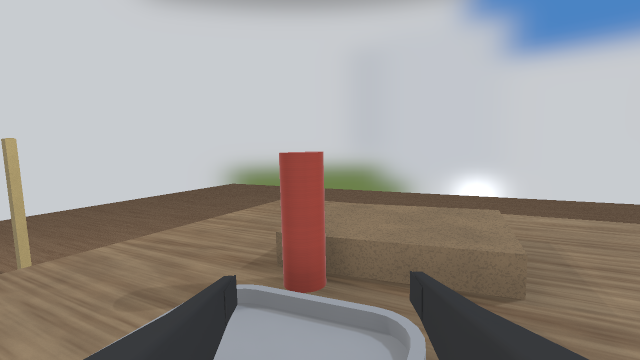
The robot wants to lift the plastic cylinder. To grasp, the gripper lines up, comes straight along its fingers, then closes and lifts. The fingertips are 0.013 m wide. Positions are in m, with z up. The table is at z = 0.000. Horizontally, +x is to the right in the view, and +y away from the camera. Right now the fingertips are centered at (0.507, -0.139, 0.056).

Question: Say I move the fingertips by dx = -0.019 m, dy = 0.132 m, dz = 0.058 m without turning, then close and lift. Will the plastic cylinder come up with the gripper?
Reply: Yes

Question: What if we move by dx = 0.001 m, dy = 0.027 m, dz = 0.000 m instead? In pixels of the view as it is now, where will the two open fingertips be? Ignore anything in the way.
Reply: (252, 266) and (398, 263)

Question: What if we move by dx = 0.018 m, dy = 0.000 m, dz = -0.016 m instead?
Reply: (280, 322) and (451, 318)

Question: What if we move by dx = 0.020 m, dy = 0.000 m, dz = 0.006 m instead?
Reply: (282, 274) and (456, 270)

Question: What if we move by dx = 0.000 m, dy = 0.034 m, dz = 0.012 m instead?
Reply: (251, 240) and (392, 237)

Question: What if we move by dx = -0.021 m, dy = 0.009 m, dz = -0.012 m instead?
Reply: (197, 306) and (359, 302)

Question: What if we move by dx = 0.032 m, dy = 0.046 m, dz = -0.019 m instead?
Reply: (314, 284) and (443, 281)

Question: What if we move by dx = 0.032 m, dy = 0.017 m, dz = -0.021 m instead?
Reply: (312, 313) and (464, 310)
